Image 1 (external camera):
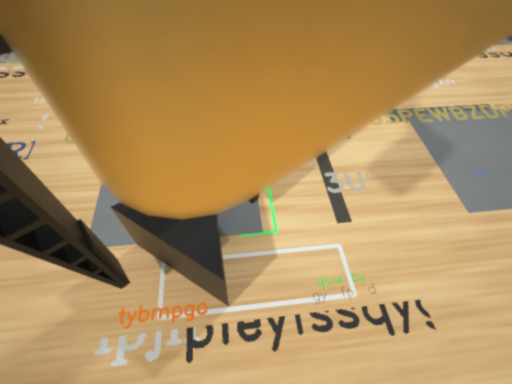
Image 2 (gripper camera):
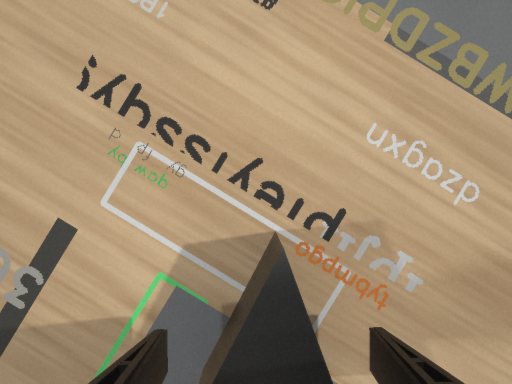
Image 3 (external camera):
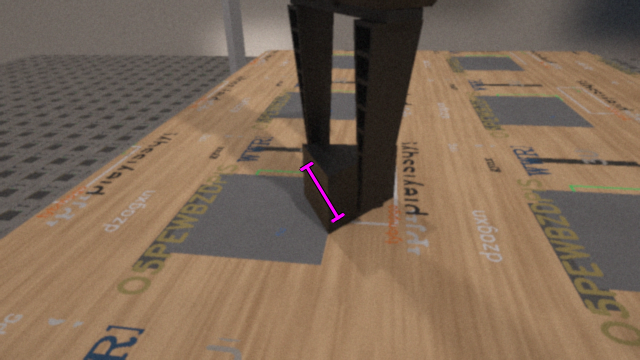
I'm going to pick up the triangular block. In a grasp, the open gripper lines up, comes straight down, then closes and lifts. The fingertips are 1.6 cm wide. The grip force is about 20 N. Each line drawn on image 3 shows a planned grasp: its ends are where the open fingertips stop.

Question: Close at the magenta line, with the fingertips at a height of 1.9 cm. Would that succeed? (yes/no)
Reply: yes

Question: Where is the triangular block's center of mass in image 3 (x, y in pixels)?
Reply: (342, 181)
